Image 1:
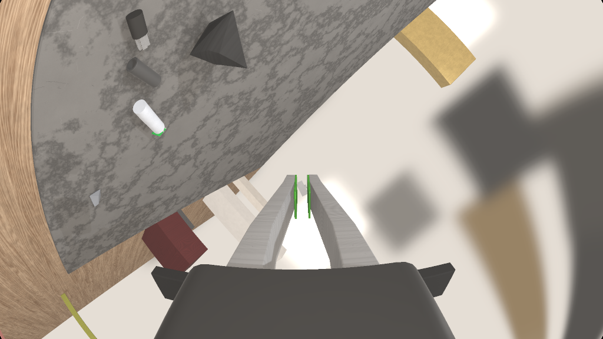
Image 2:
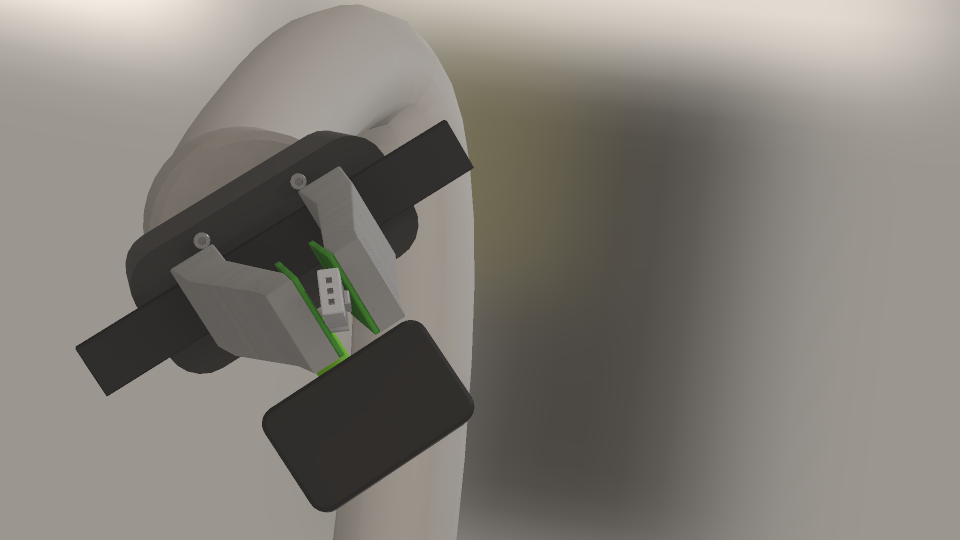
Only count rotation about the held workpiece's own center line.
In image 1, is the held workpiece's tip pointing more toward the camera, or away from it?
away
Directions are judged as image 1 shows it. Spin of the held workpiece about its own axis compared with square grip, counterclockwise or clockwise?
counterclockwise
